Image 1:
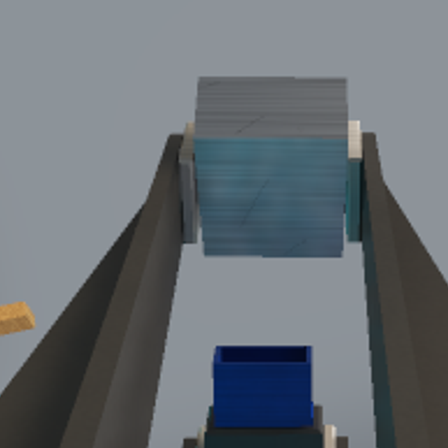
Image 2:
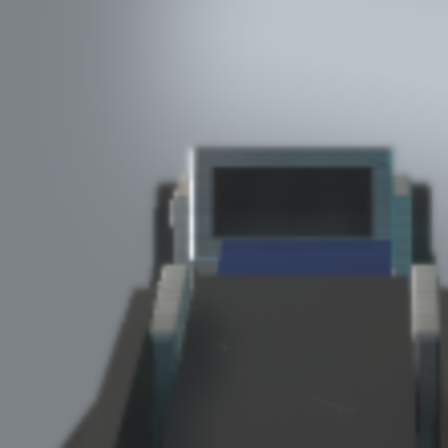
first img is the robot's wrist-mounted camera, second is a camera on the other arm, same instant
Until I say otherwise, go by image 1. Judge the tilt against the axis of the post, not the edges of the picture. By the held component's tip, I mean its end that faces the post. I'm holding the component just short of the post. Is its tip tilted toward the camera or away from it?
Away from the camera.
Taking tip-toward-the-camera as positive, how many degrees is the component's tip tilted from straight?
-32.5 degrees
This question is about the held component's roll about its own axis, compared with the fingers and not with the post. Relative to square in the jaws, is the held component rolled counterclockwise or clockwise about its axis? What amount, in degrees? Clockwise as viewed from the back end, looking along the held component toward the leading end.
clockwise, 0.3°
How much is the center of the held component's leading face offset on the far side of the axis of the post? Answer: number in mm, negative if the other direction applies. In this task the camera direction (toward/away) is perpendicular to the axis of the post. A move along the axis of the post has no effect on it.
-1.5
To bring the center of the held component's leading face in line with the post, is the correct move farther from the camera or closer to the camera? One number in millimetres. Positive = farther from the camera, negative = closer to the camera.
+1.5
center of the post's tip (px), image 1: (263, 354)
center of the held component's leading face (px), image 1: (274, 227)
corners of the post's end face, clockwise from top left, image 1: (215, 346), (312, 345), (312, 362), (212, 363)
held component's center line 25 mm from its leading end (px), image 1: (272, 118)
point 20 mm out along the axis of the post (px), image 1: (260, 239)
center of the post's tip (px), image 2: (307, 273)
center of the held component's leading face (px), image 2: (292, 202)
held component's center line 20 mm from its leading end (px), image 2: (295, 237)
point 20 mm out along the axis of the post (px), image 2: (312, 198)
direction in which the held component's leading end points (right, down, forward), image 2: [0.02, -0.15, -0.99]
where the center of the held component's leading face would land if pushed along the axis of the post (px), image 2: (284, 287)
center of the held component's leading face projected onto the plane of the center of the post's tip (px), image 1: (276, 357)
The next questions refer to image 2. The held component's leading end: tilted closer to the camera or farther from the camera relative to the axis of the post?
closer
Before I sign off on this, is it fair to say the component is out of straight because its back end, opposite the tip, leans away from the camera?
Yes
